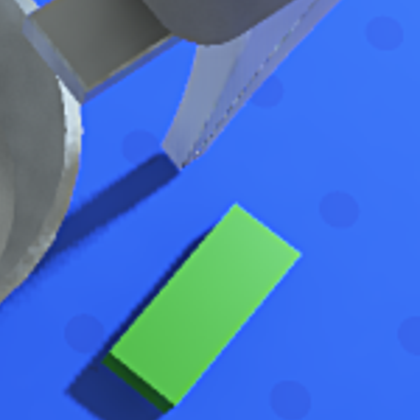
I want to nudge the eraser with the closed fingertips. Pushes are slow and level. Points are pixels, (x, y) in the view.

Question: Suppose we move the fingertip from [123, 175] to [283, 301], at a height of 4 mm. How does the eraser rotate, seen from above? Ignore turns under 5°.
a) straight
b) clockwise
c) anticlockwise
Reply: b
